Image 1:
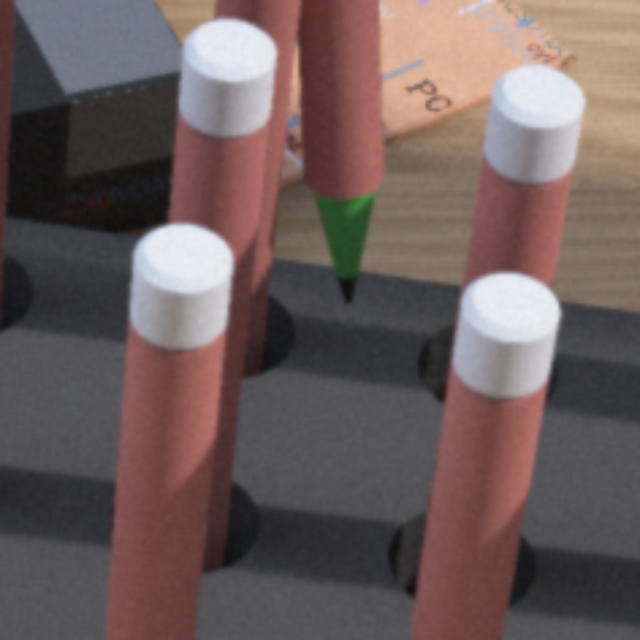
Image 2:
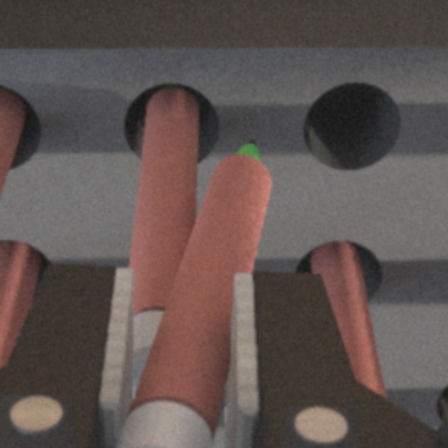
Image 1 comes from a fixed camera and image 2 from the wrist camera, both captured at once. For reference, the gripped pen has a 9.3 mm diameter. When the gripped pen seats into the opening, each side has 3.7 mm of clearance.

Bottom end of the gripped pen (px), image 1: [348, 301]
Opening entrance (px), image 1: [488, 369]
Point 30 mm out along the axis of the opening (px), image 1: [519, 179]
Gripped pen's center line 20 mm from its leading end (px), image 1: [343, 160]
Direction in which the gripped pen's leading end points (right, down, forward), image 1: [0.01, 0.81, 0.59]
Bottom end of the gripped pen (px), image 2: [252, 142]
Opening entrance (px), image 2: [352, 127]
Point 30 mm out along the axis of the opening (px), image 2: [372, 216]
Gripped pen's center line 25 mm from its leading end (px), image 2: [235, 201]
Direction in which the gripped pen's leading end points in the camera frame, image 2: [0.17, -0.52, 0.84]
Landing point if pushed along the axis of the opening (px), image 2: [251, 124]
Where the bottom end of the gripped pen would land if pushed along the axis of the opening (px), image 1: [343, 343]
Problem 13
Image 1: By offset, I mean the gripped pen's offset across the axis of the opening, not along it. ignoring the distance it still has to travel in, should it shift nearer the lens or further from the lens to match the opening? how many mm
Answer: nearer the lens, 1 mm
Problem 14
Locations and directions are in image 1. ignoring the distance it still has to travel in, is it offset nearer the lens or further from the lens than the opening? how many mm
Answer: further from the lens, 1 mm
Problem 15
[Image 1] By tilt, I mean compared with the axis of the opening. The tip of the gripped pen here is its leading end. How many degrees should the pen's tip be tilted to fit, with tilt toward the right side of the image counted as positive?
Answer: -8°
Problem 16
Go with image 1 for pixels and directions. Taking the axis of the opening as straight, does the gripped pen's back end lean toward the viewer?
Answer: No
